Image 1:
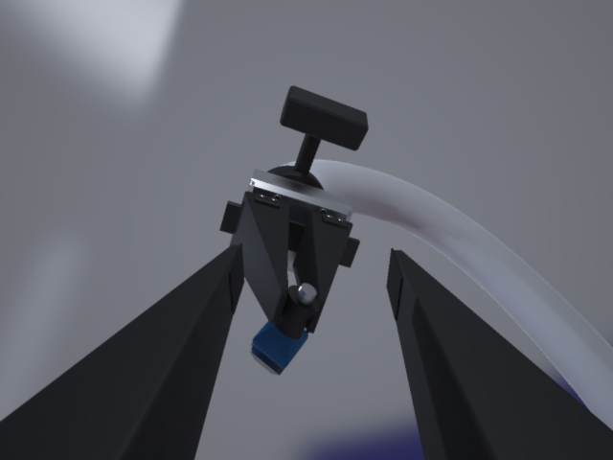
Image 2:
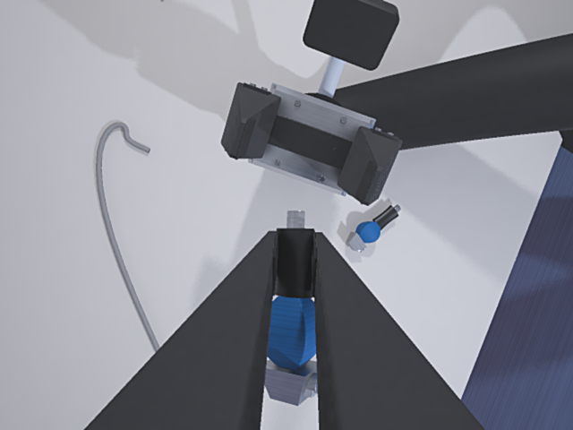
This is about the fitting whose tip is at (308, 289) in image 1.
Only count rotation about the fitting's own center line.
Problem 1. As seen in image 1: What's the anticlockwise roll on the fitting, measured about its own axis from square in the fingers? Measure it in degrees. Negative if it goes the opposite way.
-27
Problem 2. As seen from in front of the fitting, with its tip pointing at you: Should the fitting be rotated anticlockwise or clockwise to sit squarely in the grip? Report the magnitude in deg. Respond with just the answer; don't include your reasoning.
Anticlockwise, 27°
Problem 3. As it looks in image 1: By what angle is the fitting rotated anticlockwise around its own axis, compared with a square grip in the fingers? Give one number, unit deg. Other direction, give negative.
-27
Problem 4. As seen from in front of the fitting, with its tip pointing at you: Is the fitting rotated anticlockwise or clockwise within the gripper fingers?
Clockwise
